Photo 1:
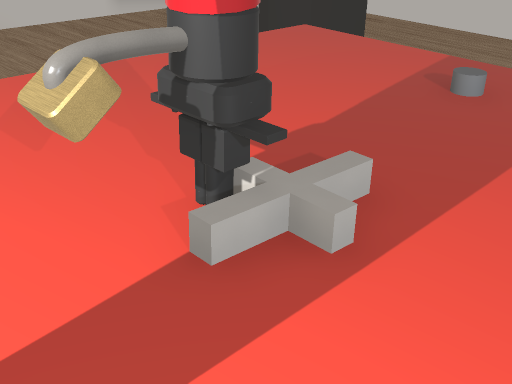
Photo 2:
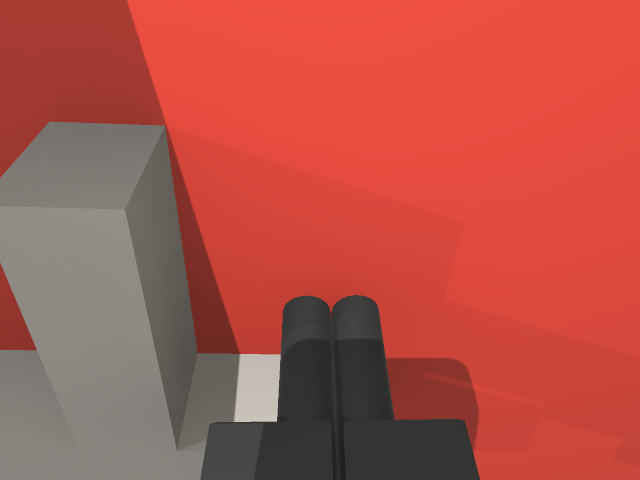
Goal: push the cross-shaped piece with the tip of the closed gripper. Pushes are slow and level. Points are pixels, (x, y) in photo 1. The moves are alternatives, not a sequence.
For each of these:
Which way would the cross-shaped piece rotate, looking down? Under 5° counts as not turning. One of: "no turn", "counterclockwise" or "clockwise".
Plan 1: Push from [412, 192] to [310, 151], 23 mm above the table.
counterclockwise
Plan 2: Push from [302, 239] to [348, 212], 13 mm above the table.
counterclockwise
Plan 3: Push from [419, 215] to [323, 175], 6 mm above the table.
counterclockwise
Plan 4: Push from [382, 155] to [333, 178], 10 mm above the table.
no turn
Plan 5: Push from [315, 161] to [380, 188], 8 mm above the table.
clockwise
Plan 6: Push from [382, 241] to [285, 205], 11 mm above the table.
no turn
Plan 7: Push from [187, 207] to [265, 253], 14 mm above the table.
counterclockwise
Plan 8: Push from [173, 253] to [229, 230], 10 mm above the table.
no turn
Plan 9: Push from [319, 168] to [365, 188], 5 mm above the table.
clockwise
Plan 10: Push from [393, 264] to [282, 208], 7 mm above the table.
no turn
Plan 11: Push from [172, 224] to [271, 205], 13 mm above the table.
counterclockwise
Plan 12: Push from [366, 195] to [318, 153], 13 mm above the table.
counterclockwise
